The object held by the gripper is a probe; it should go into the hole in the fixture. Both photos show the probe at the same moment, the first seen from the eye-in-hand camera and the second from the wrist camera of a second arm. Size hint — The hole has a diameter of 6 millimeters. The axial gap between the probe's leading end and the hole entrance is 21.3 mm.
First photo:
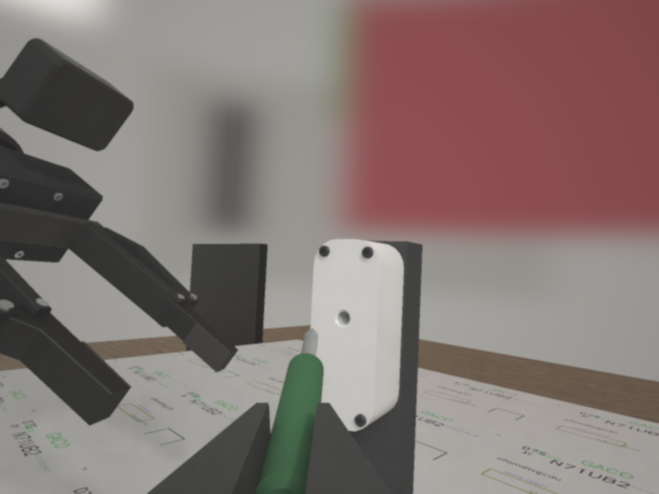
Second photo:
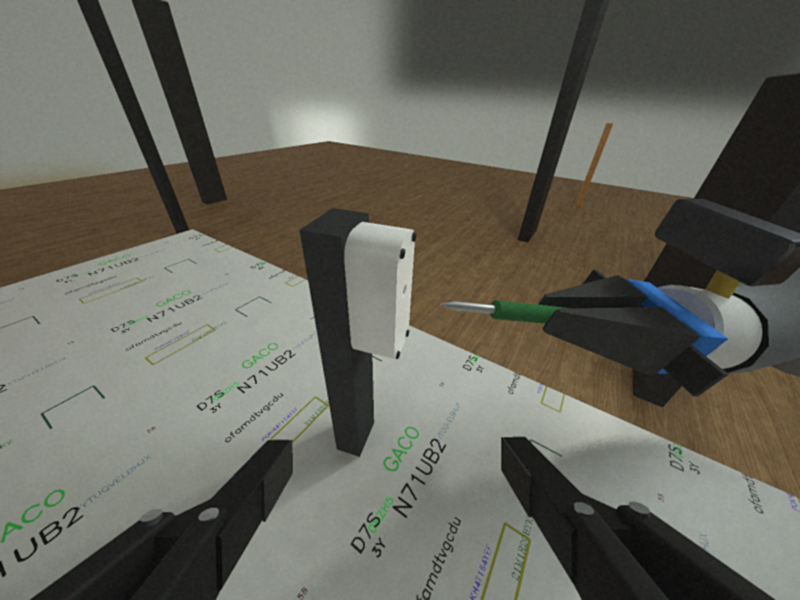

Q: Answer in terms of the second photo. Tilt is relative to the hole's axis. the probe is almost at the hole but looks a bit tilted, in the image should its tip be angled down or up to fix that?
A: its tip should be angled up.
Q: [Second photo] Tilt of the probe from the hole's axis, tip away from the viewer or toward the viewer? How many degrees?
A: Toward, 31°
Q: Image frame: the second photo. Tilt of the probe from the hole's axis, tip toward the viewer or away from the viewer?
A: Toward
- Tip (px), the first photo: (312, 328)
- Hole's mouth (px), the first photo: (342, 318)
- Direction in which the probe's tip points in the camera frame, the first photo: [0.03, -0.18, 0.98]
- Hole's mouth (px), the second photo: (404, 291)
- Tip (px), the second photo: (441, 304)
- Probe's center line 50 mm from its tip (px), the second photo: (516, 311)
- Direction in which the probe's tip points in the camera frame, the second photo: [-0.95, -0.09, -0.31]
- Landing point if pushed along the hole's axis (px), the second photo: (403, 296)
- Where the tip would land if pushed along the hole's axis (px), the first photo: (339, 324)
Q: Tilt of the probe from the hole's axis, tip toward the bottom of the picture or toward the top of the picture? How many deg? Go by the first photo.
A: Up, 20°
